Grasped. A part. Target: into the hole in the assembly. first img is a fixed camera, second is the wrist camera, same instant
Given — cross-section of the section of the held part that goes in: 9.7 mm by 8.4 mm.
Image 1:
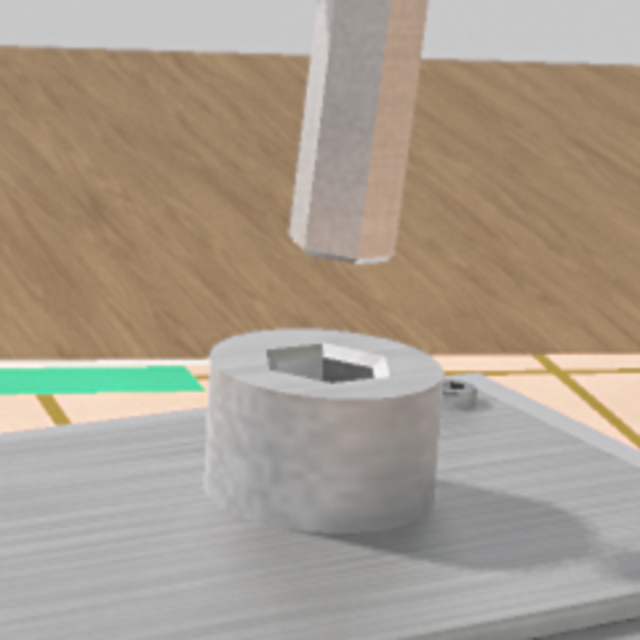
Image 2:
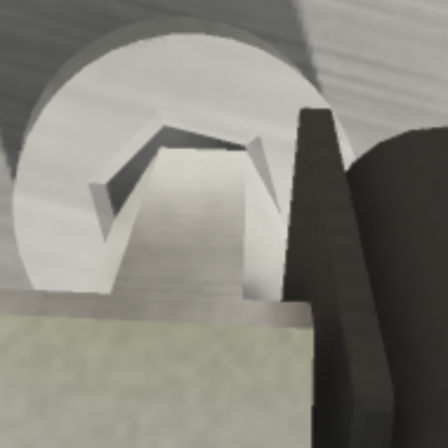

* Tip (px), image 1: (340, 252)
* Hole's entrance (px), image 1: (327, 363)
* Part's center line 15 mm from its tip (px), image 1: (362, 84)
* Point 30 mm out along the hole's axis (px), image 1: (347, 31)
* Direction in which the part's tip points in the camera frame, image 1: [-0.17, 0.91, 0.37]
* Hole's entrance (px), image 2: (186, 207)
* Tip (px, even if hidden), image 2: (200, 221)
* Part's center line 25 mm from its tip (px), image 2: (188, 304)
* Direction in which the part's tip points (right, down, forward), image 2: [0.10, -0.12, 0.99]
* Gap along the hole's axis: 10.6 mm
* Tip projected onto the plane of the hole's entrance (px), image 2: (191, 191)
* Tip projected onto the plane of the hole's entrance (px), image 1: (333, 366)
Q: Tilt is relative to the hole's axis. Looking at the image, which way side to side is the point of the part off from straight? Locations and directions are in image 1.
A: Left
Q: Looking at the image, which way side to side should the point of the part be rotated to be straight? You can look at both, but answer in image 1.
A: Right
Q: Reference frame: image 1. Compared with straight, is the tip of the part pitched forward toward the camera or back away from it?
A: The tip is pitched forward toward the camera.
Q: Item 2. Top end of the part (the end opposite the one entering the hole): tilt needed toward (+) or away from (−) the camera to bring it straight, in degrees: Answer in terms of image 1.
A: 2°
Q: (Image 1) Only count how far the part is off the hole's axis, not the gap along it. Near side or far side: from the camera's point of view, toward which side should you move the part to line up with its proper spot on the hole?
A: Far side
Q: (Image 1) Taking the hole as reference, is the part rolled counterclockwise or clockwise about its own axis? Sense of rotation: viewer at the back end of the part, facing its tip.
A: Counterclockwise
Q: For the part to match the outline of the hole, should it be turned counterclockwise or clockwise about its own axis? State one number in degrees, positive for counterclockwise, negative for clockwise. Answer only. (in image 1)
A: -13
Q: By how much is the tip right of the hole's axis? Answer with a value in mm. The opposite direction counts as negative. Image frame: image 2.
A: 0.3
